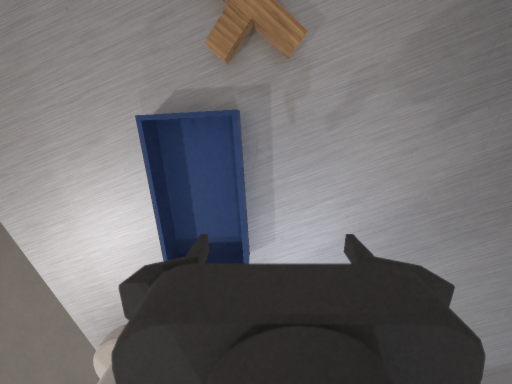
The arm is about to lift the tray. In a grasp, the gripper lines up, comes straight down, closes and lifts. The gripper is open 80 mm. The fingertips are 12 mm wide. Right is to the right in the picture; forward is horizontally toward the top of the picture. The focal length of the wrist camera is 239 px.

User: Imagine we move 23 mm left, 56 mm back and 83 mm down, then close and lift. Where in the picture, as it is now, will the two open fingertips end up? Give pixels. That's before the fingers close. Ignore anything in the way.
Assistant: (205, 251) and (285, 251)

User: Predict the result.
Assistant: It's held firmly, and lifts cleanly.

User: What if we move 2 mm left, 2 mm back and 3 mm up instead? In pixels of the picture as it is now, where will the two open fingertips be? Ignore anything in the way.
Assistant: (204, 248) and (343, 248)

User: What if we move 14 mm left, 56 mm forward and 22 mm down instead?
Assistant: (188, 143) and (319, 143)

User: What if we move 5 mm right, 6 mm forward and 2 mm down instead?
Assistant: (217, 232) and (353, 232)

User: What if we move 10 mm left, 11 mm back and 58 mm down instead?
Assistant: (211, 220) and (307, 220)
